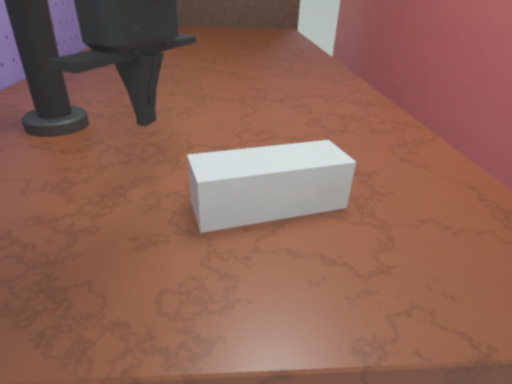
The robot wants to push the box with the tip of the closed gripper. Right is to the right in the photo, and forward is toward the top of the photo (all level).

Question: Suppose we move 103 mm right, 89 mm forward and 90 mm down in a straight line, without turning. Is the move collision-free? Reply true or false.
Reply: false
